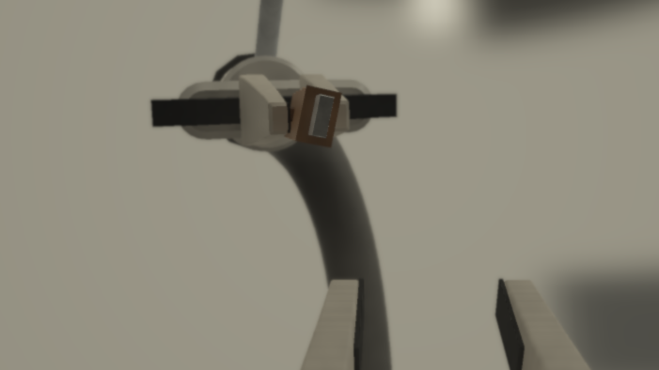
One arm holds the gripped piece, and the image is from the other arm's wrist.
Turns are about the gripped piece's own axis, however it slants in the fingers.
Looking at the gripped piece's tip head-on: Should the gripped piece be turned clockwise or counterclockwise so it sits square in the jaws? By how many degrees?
counterclockwise, 14°
